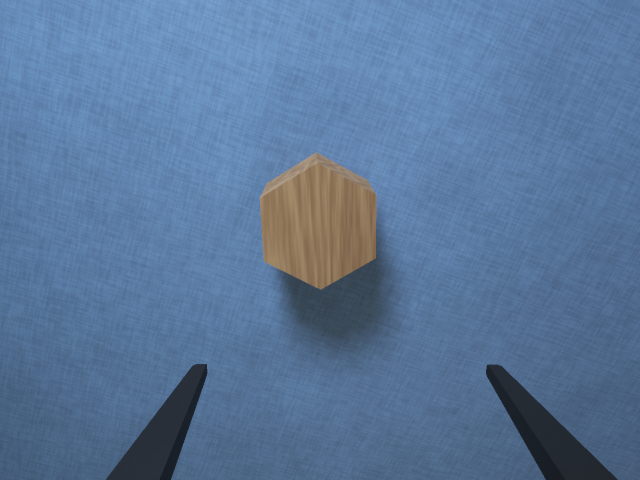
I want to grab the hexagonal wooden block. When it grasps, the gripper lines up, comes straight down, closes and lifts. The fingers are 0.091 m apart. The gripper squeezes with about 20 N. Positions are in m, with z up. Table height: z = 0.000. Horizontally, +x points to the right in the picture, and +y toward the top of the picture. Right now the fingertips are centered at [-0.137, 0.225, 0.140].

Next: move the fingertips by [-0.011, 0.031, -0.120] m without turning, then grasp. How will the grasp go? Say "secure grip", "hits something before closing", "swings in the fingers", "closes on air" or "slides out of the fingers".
secure grip
